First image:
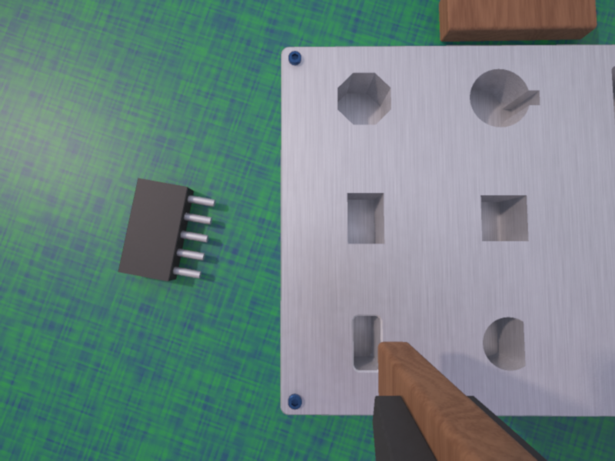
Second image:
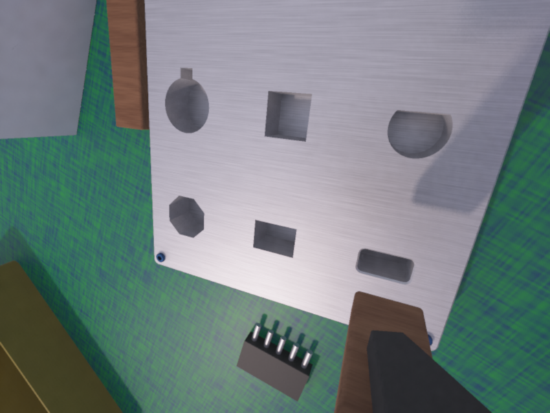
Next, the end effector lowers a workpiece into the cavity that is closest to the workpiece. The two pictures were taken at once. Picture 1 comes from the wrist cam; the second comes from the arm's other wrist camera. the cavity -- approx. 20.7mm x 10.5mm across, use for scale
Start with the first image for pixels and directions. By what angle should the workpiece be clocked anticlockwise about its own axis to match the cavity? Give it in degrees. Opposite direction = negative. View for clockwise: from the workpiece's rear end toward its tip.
0

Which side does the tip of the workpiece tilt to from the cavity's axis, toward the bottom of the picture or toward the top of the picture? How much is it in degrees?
1° up

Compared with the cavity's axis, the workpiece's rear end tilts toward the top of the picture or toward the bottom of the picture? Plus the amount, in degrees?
1° down

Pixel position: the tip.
(394, 376)

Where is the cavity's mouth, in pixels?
(367, 343)

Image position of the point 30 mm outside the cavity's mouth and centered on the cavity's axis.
(388, 372)

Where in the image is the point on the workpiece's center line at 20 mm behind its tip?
(419, 411)

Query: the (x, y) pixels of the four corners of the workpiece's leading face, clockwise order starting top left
(377, 341), (410, 341), (411, 411), (378, 411)

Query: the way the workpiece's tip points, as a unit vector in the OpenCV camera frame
[0.03, 0.05, 1.00]

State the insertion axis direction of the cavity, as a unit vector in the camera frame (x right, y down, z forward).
[0.01, 0.06, 1.00]

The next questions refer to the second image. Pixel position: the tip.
(385, 311)

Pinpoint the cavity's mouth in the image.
(384, 266)

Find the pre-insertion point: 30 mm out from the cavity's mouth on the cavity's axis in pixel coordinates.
(384, 308)

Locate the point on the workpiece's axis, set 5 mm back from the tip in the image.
(385, 321)

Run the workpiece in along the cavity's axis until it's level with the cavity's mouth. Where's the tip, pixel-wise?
(385, 264)

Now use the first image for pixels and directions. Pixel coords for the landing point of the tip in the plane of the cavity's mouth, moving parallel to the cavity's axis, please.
(369, 343)

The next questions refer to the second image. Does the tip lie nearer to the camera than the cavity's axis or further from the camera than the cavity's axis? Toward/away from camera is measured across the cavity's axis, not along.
Nearer

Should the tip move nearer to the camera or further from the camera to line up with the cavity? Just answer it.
Further

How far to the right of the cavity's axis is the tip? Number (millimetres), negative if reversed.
0

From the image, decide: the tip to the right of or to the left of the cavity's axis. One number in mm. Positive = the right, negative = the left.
0
